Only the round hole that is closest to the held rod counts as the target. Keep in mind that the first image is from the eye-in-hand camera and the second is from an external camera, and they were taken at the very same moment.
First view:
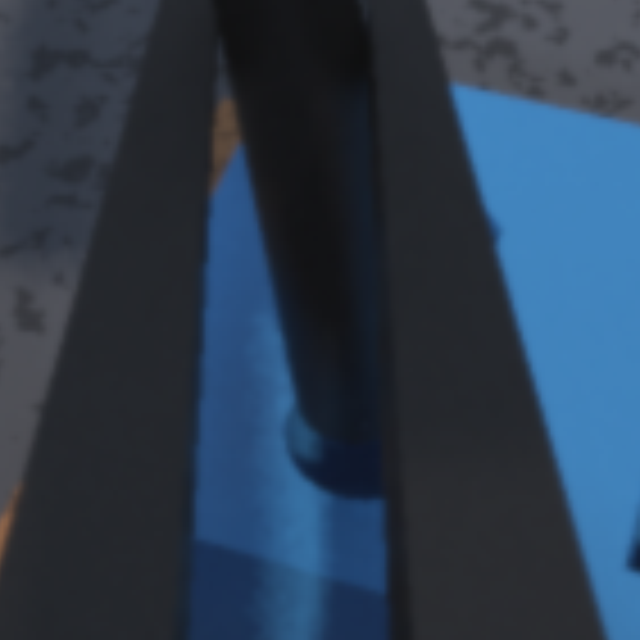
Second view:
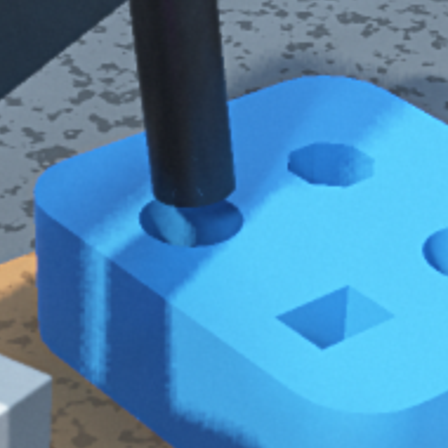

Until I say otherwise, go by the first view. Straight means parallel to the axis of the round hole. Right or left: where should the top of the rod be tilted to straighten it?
right
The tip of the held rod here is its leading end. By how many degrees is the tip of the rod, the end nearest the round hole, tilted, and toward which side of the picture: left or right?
8° to the right
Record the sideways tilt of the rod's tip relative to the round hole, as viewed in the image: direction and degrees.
Right, 8°
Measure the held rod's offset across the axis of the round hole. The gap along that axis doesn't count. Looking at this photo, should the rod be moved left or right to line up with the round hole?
It should be moved right.
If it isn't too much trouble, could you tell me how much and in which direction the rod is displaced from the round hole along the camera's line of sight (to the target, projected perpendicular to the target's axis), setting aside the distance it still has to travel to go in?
1 mm away from the camera
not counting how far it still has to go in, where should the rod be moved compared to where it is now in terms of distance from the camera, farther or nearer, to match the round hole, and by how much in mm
nearer, 1 mm
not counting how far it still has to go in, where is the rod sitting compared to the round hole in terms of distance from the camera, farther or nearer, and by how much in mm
farther, 1 mm
